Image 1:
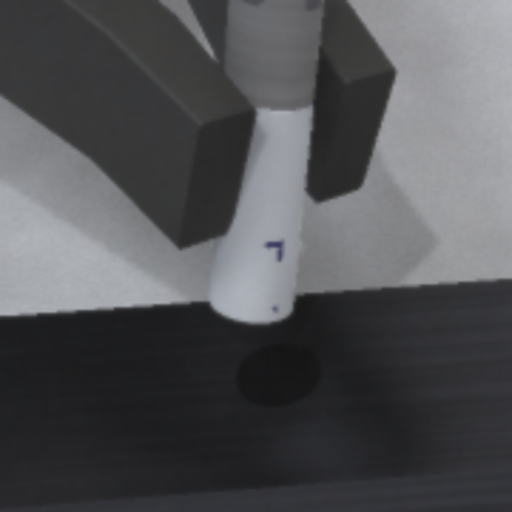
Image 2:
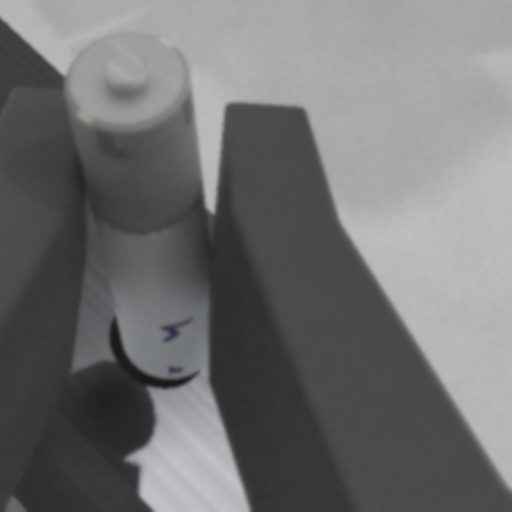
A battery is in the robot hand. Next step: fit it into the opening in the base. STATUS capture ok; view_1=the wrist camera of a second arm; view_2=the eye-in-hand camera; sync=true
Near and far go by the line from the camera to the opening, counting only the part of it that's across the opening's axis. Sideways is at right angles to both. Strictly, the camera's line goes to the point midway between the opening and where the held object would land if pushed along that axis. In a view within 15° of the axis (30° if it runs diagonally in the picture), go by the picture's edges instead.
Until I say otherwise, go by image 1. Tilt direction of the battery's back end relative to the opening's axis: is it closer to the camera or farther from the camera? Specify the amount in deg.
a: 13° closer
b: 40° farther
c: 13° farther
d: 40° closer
c
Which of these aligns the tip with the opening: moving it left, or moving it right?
Right
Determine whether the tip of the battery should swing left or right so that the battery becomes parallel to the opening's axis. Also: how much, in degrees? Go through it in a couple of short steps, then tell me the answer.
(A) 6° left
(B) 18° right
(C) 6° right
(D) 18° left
Tip at [251, 304]
30 mm back along its center line: [269, 78]
If it were straight, that would be at [197, 113]
The difference has a component of 80.4 px right
At about 8.82 px/mm, that's 80.4 / 8.82 = 9.1 mm
Its back end leans asin(9.1 / 30) = 18° that way, so its tip points left
Answer: B
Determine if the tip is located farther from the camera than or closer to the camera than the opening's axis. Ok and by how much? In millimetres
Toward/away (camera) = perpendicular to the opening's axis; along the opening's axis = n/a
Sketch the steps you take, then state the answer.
Image 1: tip at [251, 304], opening at [278, 374]
Image 2: tip at [171, 334], opening at [157, 343]
Let g be the gap along the axis, d the offset away from image 1's camera, and s the offset to the right in image 1
s ≈ -1.0 mm
In image 1 it looks 9.4 mm out along the axis: 0.7 g + 0.71 d = 9.4
In image 2 it looks 1.6 mm out along the axis: 0.56 g - 0.83 d + 0.03 s = 1.6
Solving: g = 9.2 mm, d = 4.2 mm
Answer: Farther, 4.2 mm
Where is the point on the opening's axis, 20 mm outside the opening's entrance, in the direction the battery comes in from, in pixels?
[247, 261]
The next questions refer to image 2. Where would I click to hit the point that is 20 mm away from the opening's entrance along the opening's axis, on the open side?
[212, 247]
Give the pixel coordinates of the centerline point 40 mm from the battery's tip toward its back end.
[131, 107]
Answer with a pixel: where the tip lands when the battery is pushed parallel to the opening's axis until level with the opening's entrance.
[148, 375]
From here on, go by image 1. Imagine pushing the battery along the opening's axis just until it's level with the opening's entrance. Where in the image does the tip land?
[265, 354]
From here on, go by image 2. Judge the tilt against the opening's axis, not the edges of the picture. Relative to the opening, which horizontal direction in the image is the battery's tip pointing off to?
Right
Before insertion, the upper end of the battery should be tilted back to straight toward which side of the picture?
Right
